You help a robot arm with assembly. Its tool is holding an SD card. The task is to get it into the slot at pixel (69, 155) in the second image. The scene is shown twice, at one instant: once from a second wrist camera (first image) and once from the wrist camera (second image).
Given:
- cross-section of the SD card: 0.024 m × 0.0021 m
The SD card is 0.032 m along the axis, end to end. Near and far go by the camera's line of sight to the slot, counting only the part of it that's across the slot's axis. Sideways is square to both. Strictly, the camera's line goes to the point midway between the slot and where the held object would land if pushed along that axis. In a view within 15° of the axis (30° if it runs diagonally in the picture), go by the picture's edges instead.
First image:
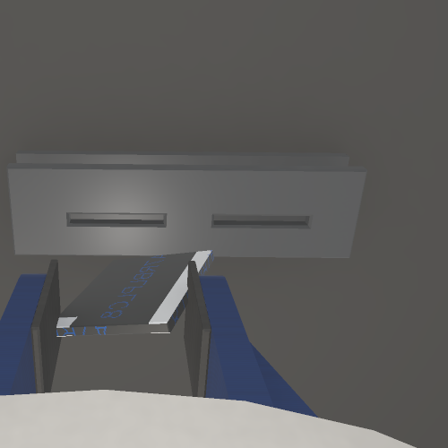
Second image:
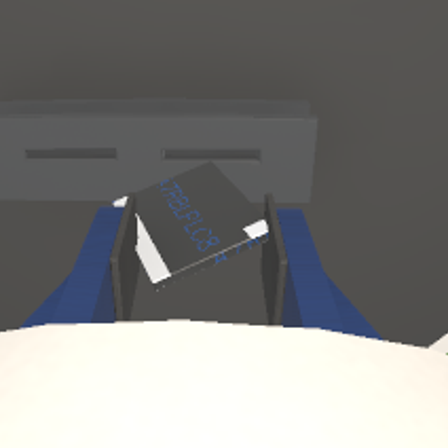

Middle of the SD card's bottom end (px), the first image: (162, 259)
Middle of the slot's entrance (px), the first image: (261, 221)
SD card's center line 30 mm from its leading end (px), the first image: (109, 324)
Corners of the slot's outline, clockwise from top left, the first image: (214, 216), (310, 217), (308, 226), (213, 225)
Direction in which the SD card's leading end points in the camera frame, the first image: [0.37, -0.39, 0.84]
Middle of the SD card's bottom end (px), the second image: (163, 184)
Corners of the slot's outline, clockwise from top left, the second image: (24, 150), (114, 150), (114, 159), (26, 159)
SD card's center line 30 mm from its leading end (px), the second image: (212, 253)
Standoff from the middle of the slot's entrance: 20.4 mm
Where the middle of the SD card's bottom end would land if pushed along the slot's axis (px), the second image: (169, 150)
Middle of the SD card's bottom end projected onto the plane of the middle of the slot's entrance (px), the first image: (158, 225)
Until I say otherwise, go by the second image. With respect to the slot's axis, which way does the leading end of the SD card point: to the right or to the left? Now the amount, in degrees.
Left, 19 deg
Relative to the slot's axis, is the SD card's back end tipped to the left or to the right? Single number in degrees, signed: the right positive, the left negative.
19
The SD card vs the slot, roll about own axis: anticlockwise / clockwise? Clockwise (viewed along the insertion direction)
Anticlockwise
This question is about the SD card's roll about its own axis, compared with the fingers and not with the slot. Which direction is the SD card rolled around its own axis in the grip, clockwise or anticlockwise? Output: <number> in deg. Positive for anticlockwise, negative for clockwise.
16
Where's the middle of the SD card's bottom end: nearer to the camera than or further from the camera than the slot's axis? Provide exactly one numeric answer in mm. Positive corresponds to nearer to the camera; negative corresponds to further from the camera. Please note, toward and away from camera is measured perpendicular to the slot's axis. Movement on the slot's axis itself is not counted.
11.6
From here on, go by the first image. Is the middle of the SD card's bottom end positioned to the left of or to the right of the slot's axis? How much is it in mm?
Left, 25.3 mm
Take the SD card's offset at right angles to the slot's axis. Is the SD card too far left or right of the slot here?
left
